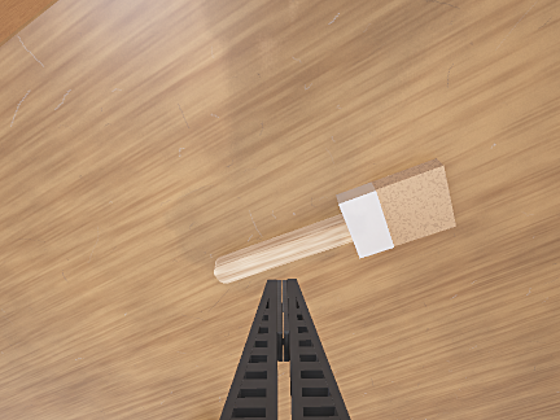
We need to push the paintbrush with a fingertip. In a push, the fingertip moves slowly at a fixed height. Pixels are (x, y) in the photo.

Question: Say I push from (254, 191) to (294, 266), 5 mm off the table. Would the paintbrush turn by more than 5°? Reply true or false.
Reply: true
